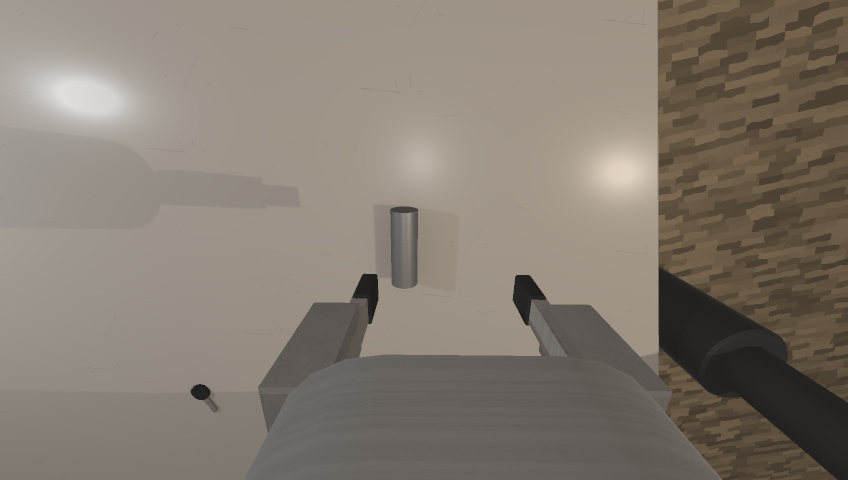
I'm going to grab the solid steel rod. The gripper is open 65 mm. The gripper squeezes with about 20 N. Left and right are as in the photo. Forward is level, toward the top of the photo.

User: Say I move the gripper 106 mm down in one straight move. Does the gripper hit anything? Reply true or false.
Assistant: false
